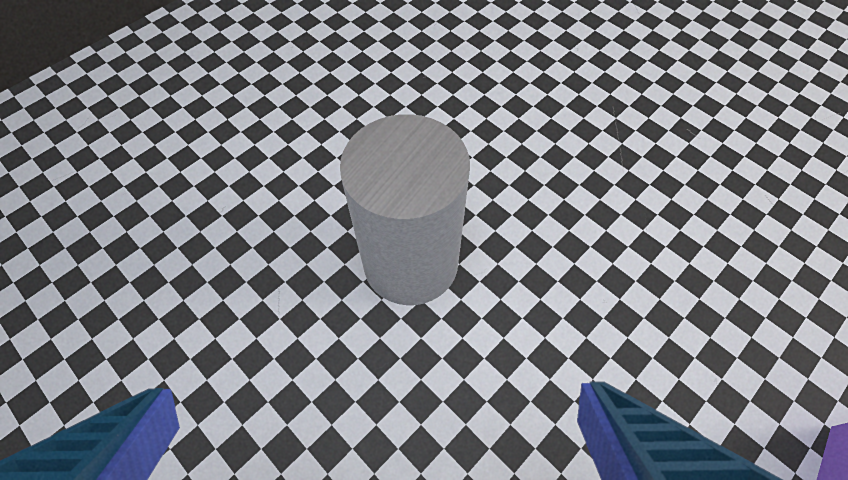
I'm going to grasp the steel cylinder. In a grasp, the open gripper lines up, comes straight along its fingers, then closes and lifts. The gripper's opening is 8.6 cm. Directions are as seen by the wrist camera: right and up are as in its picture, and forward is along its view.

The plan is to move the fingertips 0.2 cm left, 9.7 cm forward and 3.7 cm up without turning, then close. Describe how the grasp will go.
It slips out of the fingers as they lift.
